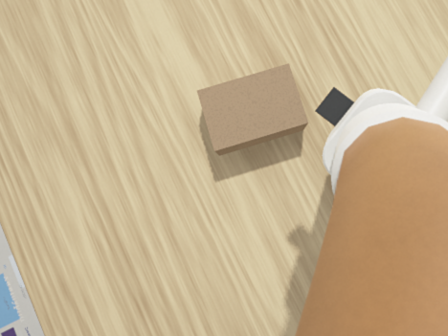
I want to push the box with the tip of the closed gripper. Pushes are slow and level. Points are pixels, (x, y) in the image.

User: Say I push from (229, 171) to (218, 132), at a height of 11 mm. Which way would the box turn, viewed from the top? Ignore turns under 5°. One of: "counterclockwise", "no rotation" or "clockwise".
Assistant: clockwise
